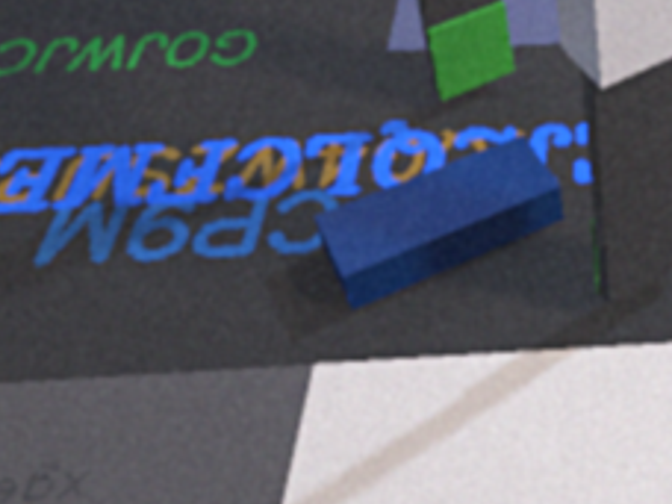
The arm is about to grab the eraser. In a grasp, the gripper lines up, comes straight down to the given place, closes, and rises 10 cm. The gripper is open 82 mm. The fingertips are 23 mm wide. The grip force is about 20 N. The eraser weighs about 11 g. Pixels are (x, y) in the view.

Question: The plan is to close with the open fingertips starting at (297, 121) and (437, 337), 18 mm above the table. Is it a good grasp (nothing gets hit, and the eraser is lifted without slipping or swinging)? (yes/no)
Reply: no
